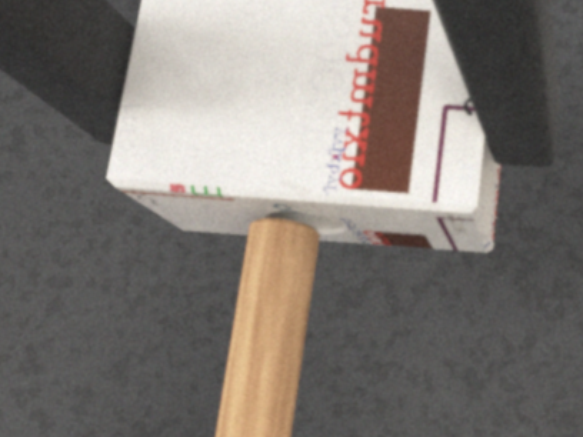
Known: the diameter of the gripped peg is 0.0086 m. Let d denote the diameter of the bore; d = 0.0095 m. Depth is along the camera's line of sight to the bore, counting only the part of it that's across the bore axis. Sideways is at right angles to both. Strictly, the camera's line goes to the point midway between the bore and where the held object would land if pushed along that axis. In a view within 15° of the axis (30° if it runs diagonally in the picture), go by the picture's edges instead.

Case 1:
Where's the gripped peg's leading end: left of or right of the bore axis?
Left
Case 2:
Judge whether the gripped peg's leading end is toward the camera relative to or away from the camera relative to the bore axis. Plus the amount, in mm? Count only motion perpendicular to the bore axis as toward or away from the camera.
Toward, 2.0 mm
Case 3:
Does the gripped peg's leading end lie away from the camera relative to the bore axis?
No
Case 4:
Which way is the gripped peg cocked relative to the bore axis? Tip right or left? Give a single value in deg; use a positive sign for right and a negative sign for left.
0.1
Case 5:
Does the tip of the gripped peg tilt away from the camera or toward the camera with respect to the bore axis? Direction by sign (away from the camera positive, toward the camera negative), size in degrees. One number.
0.3
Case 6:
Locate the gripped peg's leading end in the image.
(285, 226)
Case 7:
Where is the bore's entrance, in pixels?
(306, 223)
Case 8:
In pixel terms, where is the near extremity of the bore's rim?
(308, 214)
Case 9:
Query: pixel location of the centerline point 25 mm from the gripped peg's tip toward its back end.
(255, 421)
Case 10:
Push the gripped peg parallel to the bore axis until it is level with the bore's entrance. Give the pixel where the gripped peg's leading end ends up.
(287, 216)
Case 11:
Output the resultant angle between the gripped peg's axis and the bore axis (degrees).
0.3 degrees
